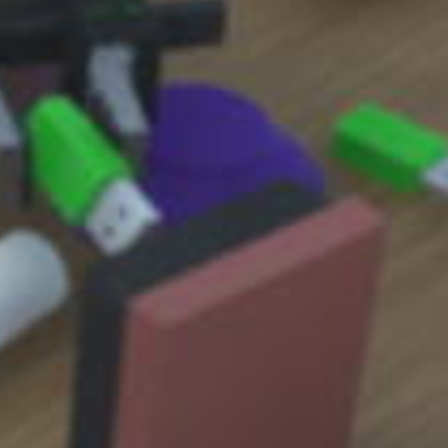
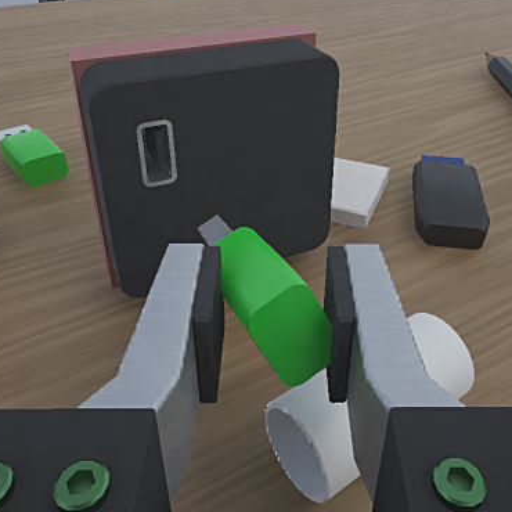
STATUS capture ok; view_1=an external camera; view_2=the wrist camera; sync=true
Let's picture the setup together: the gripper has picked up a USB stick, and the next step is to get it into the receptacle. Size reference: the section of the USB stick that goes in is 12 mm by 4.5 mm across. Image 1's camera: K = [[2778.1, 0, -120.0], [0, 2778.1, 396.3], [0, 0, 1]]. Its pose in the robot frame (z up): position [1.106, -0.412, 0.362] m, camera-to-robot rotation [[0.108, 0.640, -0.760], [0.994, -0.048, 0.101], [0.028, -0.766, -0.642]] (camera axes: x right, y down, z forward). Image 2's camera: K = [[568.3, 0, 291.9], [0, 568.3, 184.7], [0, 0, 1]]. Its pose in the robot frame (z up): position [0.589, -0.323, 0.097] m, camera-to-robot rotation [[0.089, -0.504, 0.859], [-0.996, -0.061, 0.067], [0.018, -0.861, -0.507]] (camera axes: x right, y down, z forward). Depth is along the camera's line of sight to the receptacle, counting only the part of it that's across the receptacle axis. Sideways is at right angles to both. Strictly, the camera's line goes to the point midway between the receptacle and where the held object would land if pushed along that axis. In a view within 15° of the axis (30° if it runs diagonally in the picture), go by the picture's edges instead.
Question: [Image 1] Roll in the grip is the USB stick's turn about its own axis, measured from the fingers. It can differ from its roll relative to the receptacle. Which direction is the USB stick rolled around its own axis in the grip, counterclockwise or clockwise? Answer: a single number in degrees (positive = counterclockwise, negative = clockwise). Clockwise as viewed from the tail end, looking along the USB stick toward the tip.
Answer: 29

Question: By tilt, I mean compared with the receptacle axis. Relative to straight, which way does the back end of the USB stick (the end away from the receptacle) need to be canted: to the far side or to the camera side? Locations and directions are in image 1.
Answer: Far side

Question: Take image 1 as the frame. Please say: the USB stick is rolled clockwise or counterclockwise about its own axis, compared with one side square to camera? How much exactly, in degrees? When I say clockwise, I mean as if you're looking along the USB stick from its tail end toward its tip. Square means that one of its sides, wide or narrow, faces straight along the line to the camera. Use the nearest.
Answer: Unclear from this view: somewhere between 35° clockwise and 6° clockwise. I'd look again from closer, or from another side.

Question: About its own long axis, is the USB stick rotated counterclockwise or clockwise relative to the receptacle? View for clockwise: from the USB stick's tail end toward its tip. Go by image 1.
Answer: counterclockwise

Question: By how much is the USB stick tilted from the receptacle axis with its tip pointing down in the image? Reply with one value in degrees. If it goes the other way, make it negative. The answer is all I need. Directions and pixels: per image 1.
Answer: 12

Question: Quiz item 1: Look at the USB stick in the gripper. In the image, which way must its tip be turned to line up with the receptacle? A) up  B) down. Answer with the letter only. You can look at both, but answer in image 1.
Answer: A
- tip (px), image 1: [139, 241]
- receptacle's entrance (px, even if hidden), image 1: [245, 254]
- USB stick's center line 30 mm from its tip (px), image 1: [53, 140]
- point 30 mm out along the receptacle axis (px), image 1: [142, 180]
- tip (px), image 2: [223, 246]
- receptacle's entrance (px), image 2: [157, 154]
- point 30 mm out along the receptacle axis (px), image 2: [202, 230]
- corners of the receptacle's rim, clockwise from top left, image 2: [140, 127], [167, 123], [172, 178], [148, 183]
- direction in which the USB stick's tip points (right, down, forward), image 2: [-0.39, -0.25, 0.89]
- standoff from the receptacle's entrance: 23.7 mm
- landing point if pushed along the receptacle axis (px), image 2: [186, 186]
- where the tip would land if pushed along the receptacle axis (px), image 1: [219, 301]
